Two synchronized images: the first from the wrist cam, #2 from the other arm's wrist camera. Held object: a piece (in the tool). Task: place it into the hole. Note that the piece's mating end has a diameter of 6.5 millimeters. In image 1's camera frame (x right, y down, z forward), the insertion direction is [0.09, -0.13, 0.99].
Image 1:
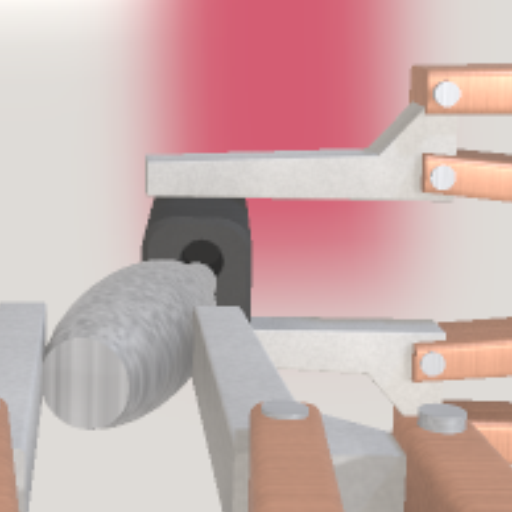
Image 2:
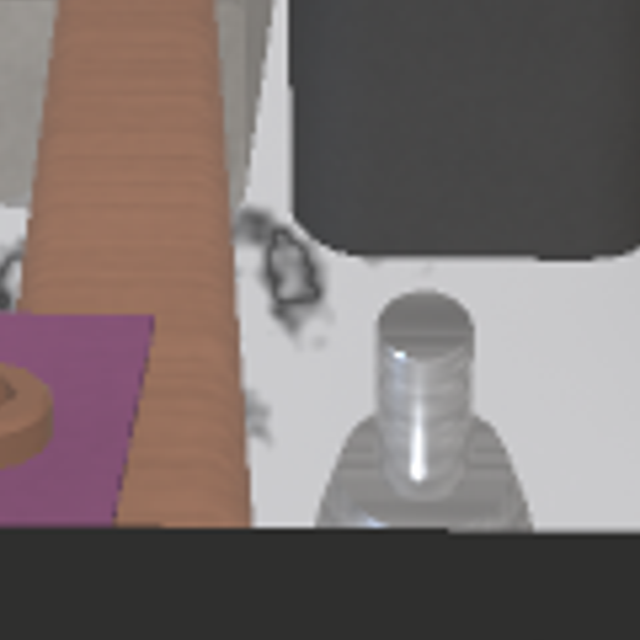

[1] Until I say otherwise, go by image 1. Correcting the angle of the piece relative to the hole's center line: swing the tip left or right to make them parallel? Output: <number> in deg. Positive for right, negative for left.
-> -13

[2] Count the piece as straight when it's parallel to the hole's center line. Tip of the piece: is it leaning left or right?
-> Right.

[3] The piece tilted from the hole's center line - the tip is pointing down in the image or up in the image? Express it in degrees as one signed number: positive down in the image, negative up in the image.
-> 0

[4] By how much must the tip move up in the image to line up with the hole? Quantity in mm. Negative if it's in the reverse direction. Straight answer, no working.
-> 1.3

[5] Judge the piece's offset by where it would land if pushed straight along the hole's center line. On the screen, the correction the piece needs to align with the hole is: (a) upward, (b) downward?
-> (a) upward

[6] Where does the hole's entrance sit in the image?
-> [201, 261]

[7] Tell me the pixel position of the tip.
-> [197, 282]

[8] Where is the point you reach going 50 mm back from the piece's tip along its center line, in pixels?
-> [103, 366]

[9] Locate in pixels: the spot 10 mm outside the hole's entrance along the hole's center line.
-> [200, 275]

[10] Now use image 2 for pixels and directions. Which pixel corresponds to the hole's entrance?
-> [405, 198]

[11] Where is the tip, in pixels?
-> [424, 324]

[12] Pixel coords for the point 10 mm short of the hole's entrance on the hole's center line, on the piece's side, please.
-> [405, 334]

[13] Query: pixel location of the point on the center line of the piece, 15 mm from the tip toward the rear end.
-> [424, 486]

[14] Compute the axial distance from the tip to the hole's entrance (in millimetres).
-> 9.5 mm

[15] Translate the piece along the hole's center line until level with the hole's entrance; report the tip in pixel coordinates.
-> [425, 194]

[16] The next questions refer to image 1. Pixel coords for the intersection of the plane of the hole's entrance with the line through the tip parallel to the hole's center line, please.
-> [198, 269]
